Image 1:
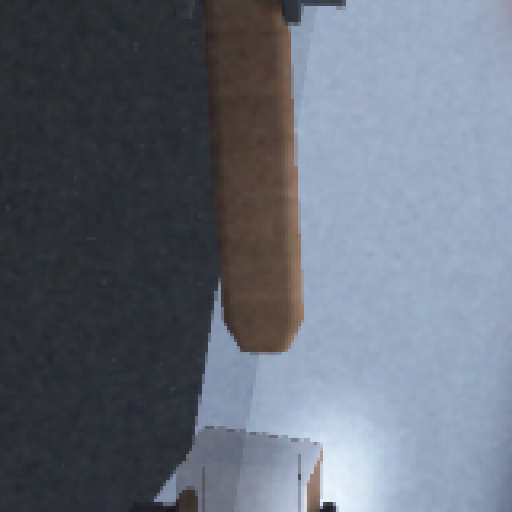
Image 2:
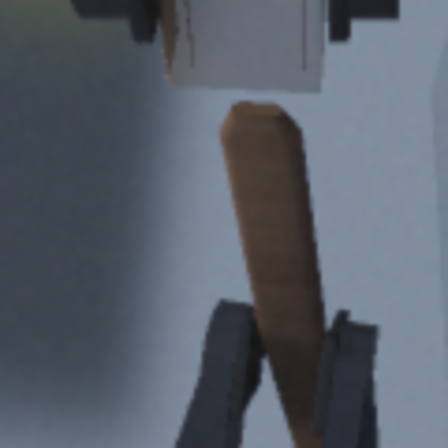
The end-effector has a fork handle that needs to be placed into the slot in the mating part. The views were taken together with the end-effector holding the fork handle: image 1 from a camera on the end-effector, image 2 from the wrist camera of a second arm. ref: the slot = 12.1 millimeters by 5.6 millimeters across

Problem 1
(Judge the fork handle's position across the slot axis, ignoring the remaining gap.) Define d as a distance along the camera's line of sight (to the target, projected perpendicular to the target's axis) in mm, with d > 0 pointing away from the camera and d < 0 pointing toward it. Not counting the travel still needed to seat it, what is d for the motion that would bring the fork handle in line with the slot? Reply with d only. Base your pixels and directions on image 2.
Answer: -4.5

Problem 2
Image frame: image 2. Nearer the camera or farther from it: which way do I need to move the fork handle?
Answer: Nearer the camera.

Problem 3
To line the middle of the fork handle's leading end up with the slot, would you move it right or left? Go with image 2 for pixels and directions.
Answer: Left

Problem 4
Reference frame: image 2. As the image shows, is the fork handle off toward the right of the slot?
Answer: Yes

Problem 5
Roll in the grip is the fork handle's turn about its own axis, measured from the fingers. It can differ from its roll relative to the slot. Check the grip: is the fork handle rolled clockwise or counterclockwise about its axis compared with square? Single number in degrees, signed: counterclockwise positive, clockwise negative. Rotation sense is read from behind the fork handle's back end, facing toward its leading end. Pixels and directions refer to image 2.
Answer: -3.1

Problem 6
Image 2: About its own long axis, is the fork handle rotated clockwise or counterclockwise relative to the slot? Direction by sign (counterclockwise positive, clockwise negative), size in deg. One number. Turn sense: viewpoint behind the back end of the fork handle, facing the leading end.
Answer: 6.1

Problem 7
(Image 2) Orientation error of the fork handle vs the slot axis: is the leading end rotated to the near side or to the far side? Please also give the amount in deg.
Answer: 0.8° to the far side

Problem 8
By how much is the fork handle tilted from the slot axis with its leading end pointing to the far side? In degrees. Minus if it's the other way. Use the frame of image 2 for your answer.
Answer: 0.8
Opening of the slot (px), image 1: (252, 452)
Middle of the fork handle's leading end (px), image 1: (264, 348)
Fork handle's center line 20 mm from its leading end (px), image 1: (256, 195)
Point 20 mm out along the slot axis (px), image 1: (256, 300)
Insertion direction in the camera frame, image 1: [-0.04, 0.98, 0.20]
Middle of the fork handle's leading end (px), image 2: (256, 108)
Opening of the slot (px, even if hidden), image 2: (248, 62)
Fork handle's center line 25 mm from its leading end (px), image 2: (278, 240)
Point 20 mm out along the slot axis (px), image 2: (255, 184)
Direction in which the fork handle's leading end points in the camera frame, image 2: [-0.02, -0.68, -0.73]
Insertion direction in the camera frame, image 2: [0.06, -0.68, -0.73]
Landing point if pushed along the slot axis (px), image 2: (253, 34)
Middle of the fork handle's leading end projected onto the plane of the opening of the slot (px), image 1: (262, 433)

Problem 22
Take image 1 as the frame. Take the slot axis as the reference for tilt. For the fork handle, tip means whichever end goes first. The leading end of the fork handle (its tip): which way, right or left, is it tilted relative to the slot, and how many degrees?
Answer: Right, 4.5°

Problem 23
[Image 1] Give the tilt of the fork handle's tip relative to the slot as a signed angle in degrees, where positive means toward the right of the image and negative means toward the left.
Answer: +4.5°
